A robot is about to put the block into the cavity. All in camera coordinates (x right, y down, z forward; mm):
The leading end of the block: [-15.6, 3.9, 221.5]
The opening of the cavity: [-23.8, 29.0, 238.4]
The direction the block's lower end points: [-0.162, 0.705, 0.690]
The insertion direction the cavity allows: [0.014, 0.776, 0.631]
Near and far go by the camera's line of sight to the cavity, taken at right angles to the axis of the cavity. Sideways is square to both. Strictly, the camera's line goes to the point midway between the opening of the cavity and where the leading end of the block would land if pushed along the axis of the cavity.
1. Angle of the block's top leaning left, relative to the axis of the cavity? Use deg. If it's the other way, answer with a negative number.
-9

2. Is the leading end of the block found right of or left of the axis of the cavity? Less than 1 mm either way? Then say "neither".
Right

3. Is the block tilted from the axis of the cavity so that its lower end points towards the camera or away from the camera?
Away

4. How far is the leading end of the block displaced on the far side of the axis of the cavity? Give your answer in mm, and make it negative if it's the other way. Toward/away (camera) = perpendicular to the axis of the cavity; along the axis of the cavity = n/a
1.6
